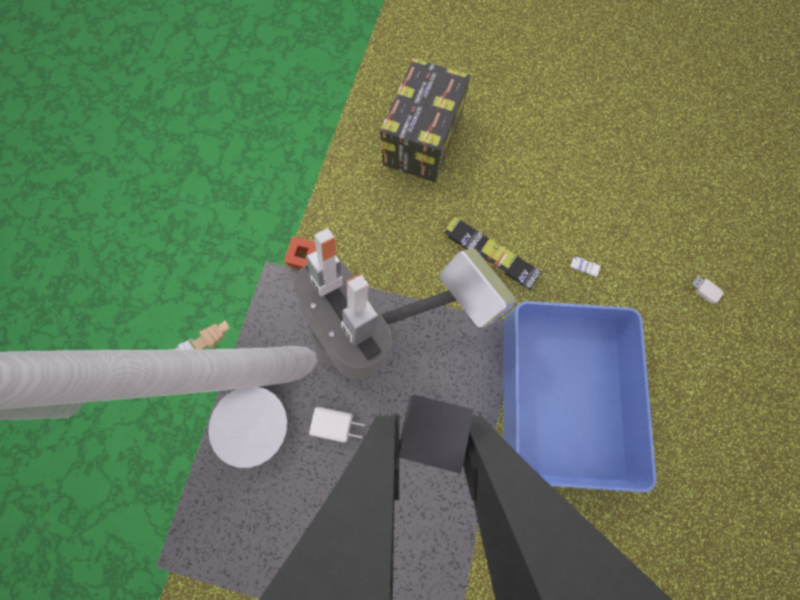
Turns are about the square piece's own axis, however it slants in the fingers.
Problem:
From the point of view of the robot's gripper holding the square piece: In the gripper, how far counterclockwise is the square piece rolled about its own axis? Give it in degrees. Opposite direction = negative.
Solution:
-14
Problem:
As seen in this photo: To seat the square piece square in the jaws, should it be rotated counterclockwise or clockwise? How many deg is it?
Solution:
counterclockwise, 14°
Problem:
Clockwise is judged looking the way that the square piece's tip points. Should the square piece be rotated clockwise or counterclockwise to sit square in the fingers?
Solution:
counterclockwise
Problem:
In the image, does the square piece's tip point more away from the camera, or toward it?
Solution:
away
